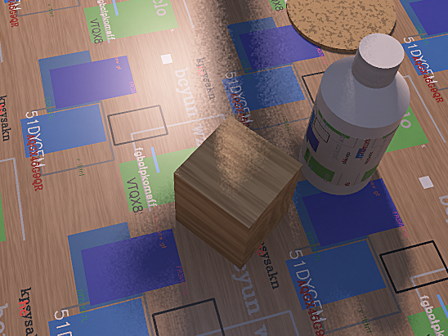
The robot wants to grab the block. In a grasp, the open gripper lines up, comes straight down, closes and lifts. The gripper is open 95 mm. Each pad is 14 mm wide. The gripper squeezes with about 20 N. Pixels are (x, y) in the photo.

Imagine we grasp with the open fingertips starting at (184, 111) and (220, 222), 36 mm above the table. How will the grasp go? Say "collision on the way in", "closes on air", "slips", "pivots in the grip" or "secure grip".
collision on the way in
